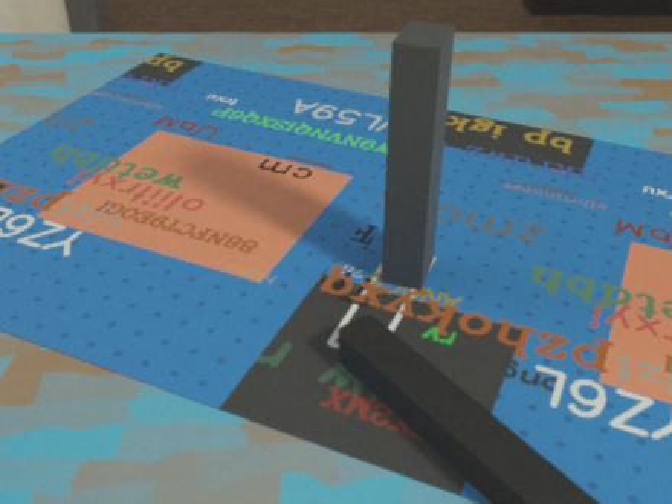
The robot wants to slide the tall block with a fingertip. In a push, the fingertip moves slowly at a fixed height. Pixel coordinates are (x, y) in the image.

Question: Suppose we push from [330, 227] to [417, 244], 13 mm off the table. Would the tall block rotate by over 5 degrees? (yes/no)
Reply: yes
